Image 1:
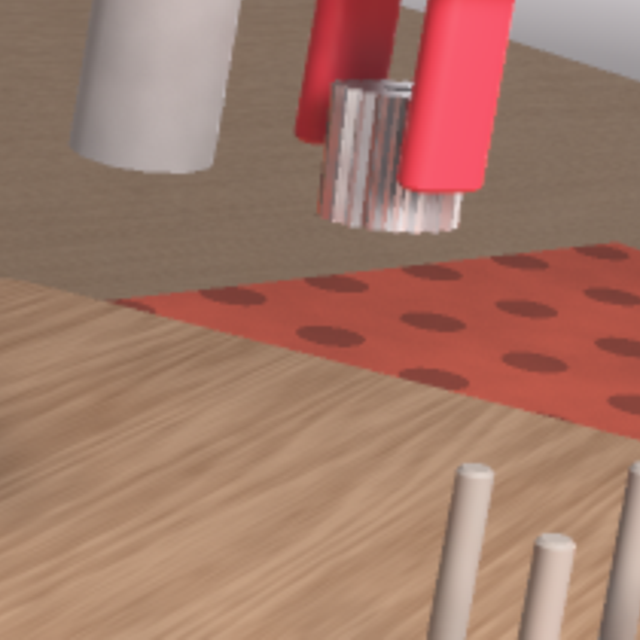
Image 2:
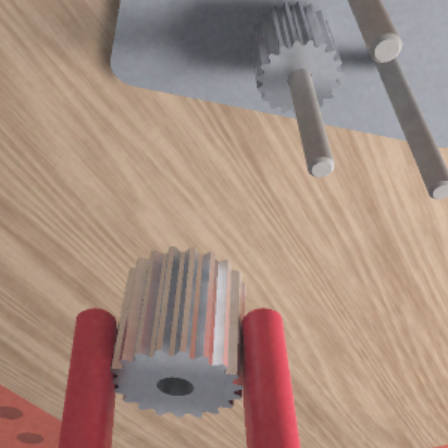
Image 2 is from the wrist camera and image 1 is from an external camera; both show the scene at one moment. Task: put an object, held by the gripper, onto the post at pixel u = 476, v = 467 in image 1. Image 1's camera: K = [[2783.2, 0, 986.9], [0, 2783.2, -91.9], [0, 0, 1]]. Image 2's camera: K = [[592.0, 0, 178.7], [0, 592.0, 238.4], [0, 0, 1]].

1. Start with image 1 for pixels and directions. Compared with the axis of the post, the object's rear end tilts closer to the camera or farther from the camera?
Farther
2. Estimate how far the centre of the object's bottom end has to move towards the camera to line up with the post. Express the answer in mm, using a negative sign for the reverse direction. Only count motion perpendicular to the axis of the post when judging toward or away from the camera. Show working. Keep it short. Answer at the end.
Image 1: leading end at (387, 219), post at (476, 467)
Image 2: leading end at (185, 285), post at (321, 169)
Let g be the gap along the axis, d the offset away from image 1's camera, and s the offset to the right in image 1
s ≈ -22.2 mm
In image 1 it looks 39.8 mm out along the axis: 0.95 g + 0.31 d + 0.01 s = 39.8
In image 2 it looks 16.1 mm out along the axis: 0.68 g - 0.62 d - 0.39 s = 16.1
Solving: g = 33.9 mm, d = 25.2 mm
=> 25.2
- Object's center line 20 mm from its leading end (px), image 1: (400, 107)
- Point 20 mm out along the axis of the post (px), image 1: (496, 353)
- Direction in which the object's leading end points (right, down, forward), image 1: [-0.12, 0.99, 0.03]
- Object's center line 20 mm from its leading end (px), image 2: (176, 371)
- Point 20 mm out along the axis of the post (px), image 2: (336, 229)
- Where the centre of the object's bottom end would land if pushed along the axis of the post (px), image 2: (184, 176)
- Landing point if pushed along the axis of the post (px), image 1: (355, 405)
